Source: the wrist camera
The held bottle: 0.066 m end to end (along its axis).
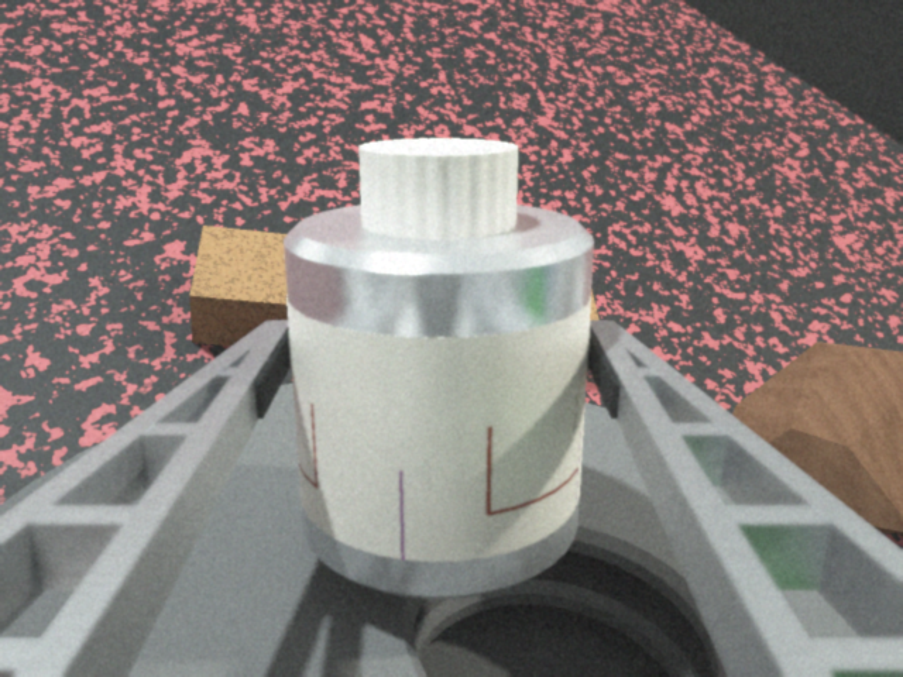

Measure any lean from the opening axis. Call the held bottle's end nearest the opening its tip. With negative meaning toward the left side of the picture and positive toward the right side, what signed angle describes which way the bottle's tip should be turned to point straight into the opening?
-6°
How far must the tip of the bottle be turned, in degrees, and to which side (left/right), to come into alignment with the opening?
6 degrees, left
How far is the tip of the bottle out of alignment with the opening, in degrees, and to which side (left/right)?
6 degrees, right
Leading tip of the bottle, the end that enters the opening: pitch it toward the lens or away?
Away
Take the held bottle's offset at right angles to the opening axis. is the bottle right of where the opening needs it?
no
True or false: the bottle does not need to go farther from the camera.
True
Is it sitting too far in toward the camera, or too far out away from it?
Too far out away from it
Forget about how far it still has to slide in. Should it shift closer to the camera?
Yes
